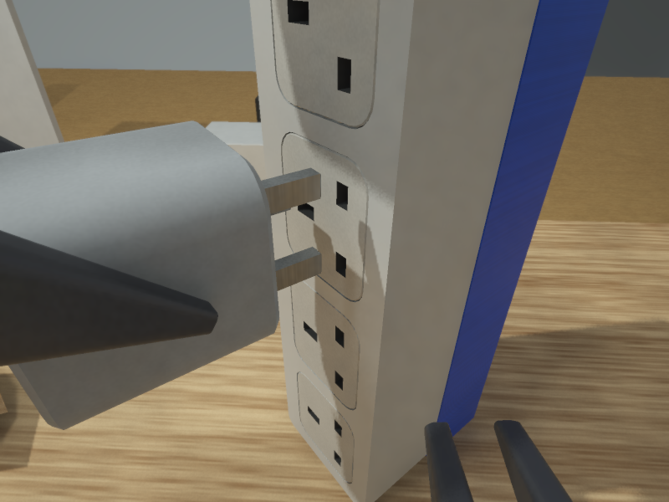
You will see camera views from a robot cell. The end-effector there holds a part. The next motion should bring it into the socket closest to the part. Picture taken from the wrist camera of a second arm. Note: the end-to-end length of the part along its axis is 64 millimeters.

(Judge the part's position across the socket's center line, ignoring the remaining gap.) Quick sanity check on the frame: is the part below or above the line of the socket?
Above
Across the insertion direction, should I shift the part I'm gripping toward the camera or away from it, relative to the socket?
I should shift it away from the camera.
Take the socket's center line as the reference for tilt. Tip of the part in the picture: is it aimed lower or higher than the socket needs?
lower
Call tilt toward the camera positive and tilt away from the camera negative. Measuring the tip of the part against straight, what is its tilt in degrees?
+3°
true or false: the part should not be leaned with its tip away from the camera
false
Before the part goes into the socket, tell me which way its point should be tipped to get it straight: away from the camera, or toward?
Away
